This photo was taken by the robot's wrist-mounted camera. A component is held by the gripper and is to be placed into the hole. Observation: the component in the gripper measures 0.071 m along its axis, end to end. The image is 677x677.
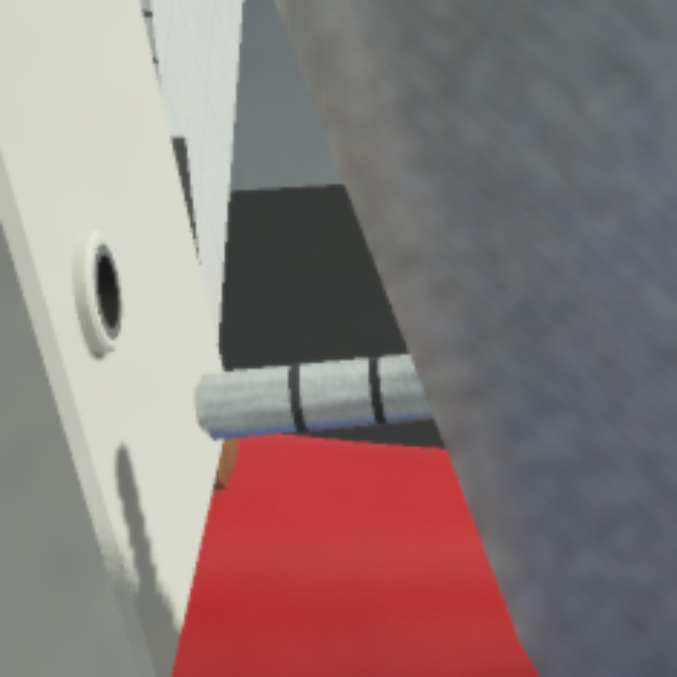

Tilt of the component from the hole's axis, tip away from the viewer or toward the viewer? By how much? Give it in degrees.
1° toward
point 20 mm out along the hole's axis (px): (324, 278)
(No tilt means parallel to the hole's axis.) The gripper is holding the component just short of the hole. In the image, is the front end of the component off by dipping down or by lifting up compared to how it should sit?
down
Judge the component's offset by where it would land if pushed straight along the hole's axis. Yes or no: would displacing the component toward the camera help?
Yes
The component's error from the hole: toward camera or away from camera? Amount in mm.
Away from camera, 2 mm.
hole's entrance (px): (107, 291)
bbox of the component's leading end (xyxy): [194, 384, 205, 431]
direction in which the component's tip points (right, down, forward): [-0.99, 0.10, -0.03]
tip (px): (199, 407)
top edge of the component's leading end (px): (196, 384)
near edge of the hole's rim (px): (97, 291)
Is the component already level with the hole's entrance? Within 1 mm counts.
no
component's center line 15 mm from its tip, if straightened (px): (358, 397)
